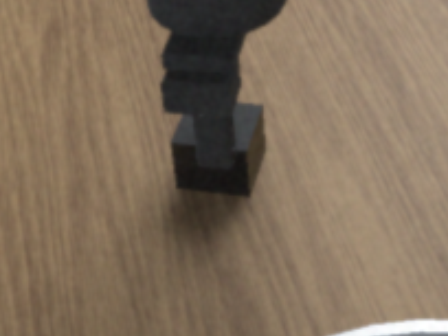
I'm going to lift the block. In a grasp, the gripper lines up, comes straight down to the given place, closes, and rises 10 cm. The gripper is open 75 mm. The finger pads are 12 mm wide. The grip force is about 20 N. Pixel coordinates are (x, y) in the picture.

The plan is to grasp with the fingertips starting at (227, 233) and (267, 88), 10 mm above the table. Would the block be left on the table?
No
